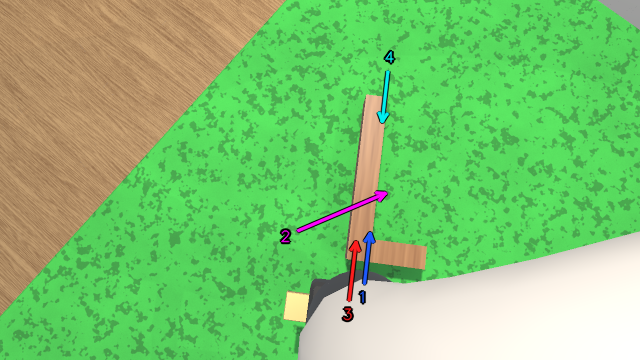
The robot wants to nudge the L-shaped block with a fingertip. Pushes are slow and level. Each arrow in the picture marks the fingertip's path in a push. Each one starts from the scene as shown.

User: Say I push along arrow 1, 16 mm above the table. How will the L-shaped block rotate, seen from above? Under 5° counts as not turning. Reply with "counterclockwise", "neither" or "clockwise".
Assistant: neither

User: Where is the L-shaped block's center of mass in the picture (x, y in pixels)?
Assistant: (373, 195)

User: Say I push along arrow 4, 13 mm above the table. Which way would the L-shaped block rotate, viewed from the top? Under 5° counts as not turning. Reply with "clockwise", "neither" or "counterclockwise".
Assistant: neither
